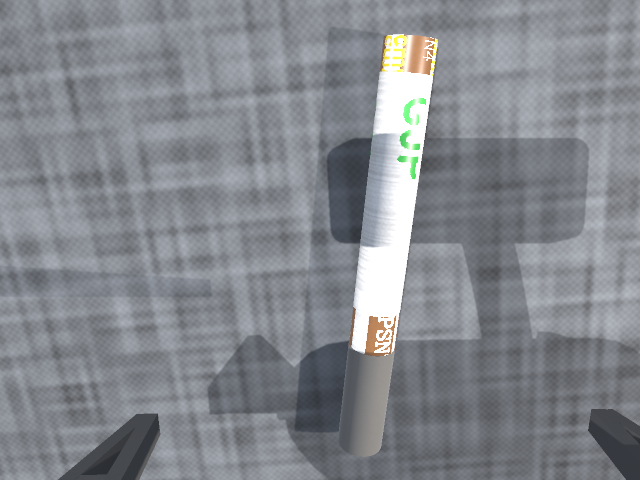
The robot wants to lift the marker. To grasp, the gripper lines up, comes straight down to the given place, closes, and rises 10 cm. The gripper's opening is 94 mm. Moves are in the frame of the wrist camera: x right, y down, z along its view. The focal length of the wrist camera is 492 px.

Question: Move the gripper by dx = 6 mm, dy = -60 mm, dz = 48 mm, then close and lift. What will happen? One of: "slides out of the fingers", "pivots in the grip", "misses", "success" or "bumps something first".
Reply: success
